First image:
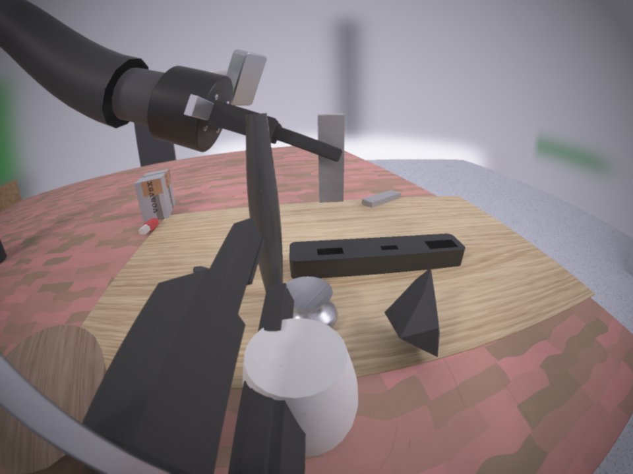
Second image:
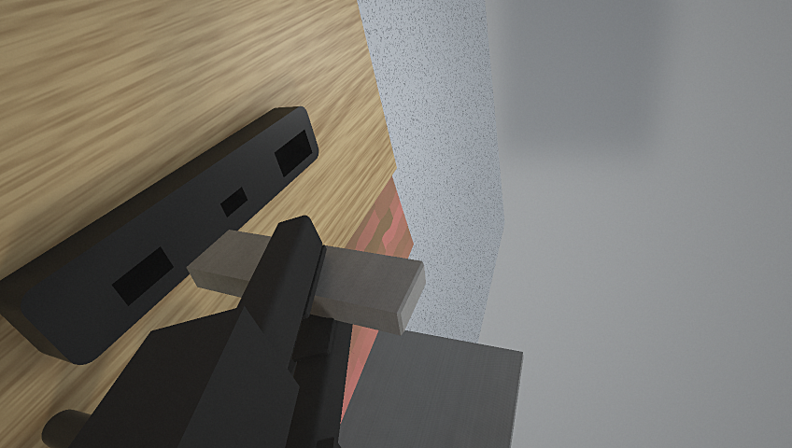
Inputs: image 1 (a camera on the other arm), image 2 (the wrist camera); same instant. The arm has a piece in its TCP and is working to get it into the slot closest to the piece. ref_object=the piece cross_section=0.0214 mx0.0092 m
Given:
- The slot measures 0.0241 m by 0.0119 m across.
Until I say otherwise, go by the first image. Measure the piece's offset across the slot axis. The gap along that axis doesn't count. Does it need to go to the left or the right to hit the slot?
left

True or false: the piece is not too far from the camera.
False

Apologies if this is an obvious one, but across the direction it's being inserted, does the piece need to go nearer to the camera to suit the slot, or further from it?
nearer

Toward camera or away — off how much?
14.0 mm away from the camera.

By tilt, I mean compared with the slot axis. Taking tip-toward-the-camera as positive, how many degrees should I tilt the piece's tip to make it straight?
4 degrees

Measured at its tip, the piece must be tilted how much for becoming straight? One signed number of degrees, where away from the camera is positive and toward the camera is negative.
-4°

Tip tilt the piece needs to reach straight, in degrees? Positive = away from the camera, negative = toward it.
-4°
